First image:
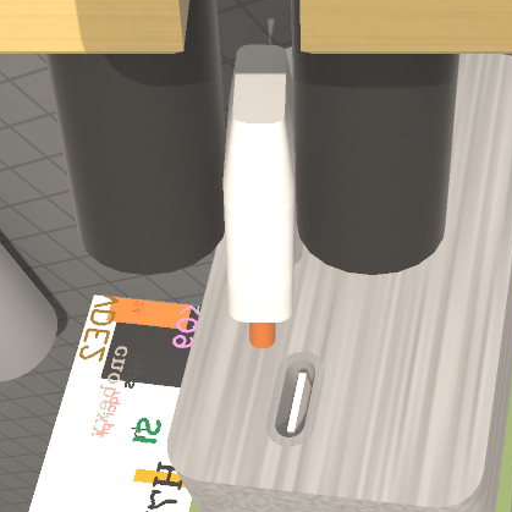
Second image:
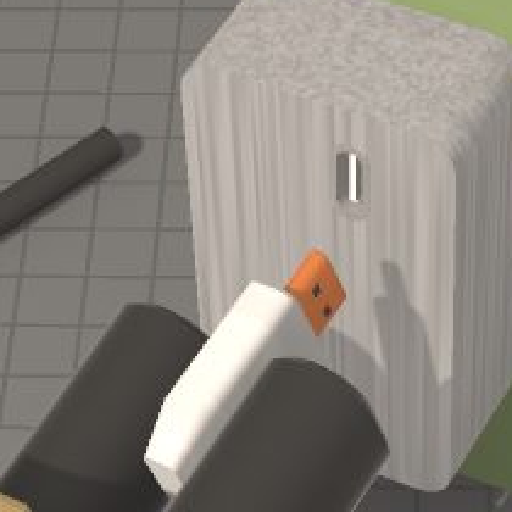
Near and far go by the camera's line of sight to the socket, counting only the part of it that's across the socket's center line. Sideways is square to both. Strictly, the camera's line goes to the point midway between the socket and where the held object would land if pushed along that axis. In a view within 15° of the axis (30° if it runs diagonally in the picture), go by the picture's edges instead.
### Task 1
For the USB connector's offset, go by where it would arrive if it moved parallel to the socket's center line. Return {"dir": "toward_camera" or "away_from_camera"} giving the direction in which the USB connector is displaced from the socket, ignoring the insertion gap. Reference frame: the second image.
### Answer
{"dir": "away_from_camera"}

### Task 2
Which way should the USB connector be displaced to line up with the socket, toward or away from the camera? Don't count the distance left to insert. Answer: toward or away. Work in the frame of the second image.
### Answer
toward

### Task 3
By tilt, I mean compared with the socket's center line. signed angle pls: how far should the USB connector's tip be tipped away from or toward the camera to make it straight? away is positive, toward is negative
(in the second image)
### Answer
+16°

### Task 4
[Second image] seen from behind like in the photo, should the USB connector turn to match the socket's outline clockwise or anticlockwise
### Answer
clockwise

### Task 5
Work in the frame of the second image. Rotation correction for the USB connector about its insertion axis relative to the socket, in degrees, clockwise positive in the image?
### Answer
+11

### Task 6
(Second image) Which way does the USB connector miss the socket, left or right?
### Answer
right
